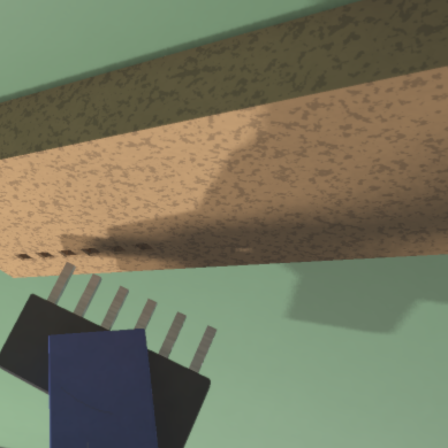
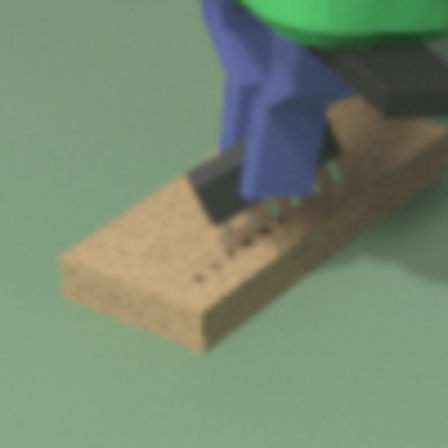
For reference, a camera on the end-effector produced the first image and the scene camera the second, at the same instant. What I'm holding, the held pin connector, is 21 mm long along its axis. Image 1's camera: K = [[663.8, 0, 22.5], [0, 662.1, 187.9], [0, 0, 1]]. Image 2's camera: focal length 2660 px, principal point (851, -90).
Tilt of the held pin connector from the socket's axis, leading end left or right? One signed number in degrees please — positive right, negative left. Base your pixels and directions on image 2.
14

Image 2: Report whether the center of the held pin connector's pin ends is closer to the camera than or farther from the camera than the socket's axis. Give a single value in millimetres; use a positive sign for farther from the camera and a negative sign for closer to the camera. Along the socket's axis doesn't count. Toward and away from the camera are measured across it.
3.8

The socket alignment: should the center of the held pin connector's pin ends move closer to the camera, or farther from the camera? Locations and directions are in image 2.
Closer

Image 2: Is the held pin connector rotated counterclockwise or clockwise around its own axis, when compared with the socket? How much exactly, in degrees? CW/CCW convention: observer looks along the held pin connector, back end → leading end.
27 degrees clockwise

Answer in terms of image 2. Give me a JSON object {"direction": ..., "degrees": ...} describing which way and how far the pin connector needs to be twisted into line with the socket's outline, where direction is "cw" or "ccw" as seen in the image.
{"direction": "ccw", "degrees": 27}

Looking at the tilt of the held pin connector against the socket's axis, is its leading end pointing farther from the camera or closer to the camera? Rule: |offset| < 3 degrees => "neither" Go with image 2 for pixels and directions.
Farther

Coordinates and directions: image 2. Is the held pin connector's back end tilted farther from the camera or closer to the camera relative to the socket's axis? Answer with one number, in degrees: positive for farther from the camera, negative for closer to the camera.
-10

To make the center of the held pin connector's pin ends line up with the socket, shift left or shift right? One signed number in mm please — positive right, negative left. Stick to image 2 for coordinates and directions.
-10.4

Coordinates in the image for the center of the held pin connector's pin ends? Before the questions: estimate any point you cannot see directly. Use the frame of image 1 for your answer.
(138, 294)

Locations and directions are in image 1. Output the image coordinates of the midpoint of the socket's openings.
(79, 253)

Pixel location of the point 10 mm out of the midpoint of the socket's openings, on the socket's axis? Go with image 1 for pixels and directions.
(69, 307)

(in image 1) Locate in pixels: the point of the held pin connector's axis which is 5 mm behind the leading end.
(125, 321)

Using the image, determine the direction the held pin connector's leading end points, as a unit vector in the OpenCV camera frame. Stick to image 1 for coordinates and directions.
[0.47, -0.84, 0.26]

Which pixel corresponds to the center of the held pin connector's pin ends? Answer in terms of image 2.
(286, 209)

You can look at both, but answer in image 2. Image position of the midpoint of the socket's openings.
(240, 247)

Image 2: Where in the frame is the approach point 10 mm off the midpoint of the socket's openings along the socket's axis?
(236, 209)

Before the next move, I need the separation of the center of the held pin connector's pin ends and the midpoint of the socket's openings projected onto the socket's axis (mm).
6.1

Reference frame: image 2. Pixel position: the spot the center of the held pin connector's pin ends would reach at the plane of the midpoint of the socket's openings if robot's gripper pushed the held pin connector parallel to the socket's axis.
(288, 232)

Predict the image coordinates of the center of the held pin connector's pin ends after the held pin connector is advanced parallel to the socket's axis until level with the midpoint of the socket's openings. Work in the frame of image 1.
(143, 261)

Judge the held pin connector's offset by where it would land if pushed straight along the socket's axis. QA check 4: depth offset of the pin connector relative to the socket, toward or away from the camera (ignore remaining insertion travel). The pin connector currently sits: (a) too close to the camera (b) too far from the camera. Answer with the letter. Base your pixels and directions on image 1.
a

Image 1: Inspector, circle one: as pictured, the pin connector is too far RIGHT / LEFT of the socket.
Right

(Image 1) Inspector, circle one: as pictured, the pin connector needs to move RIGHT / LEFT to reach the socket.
Left
